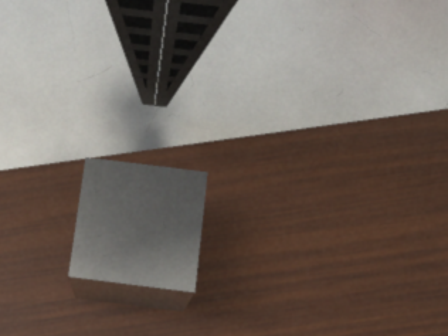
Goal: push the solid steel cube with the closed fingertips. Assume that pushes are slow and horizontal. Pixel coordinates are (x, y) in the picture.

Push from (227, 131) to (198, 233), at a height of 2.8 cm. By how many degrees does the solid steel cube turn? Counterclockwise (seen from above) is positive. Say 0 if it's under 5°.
-33
